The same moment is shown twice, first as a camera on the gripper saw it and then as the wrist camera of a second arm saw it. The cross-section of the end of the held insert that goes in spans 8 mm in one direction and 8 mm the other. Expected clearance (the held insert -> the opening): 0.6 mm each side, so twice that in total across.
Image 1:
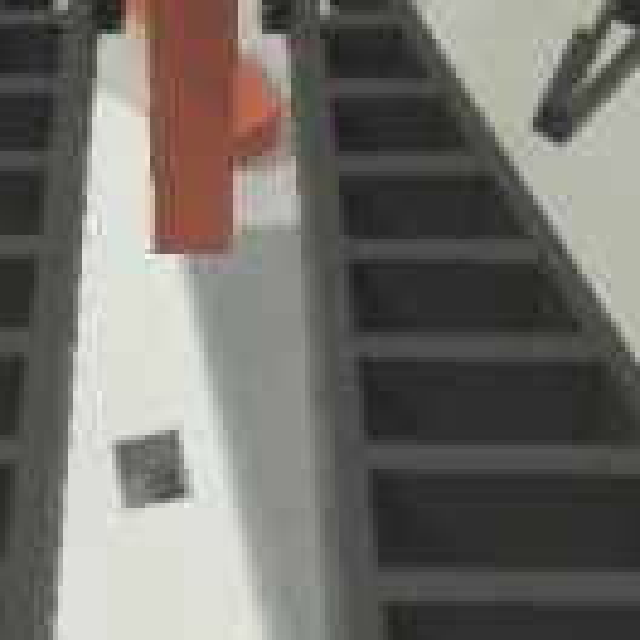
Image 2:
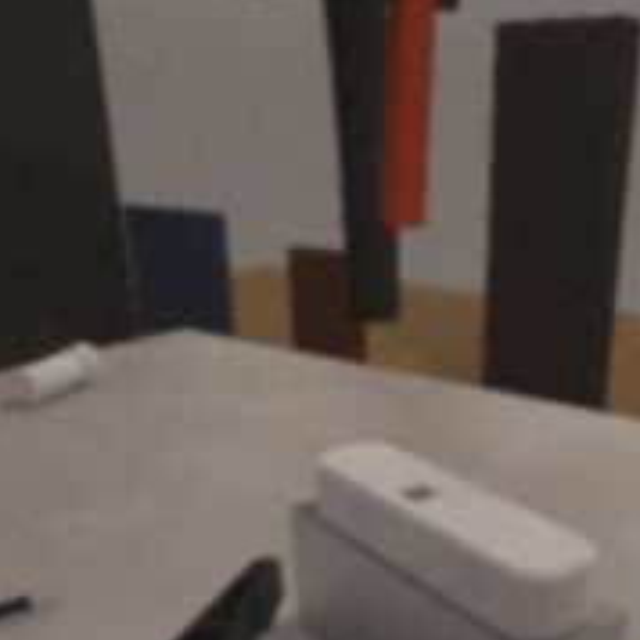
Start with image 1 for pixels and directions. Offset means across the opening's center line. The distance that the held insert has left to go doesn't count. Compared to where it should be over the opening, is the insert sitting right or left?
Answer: right
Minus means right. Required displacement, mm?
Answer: 4.8 mm
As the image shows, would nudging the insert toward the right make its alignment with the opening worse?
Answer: Yes
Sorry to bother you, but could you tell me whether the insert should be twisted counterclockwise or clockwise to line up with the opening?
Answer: Counterclockwise
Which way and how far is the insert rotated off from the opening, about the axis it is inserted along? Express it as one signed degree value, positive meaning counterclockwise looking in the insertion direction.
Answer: -12°
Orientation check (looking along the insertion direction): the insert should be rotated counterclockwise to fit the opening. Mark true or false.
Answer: True
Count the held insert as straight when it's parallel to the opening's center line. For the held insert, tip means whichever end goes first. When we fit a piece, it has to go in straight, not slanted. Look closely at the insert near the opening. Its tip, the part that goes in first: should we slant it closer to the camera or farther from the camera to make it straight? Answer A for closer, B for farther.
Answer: B
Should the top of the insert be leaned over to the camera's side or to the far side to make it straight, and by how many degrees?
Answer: To the camera's side, 5 degrees.
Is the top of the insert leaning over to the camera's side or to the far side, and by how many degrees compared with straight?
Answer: To the far side, 5 degrees.
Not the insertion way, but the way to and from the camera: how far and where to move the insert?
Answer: 1.4 mm closer to the camera
